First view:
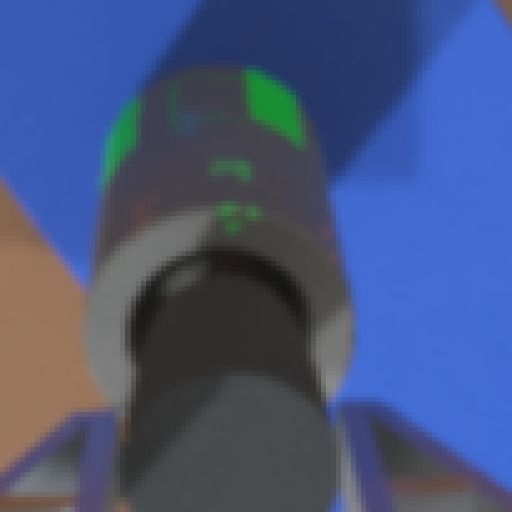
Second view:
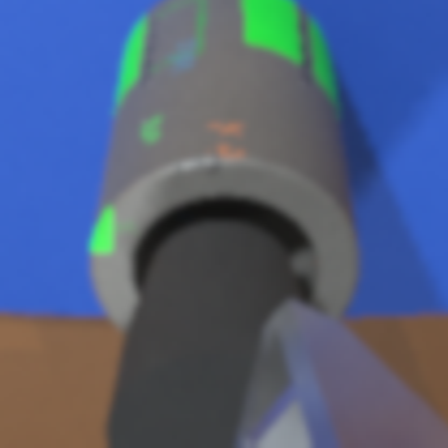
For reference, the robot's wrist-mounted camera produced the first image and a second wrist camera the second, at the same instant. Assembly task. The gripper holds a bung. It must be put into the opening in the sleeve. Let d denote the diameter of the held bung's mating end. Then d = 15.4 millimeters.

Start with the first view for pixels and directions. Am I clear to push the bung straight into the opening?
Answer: Yes. It's lined up and straight, so slide it straight in.
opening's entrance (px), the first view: [220, 335]
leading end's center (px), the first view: [223, 342]
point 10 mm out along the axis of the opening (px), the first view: [222, 388]
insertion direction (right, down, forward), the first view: [-0.02, -0.40, 0.91]
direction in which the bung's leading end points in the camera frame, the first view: [-0.03, -0.41, 0.91]
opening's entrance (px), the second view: [225, 271]
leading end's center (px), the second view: [222, 279]
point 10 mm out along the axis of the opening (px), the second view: [224, 334]
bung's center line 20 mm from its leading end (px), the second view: [219, 417]
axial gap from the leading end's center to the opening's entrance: 1 mm
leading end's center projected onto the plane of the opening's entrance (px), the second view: [222, 272]
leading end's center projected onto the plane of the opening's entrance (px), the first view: [223, 336]
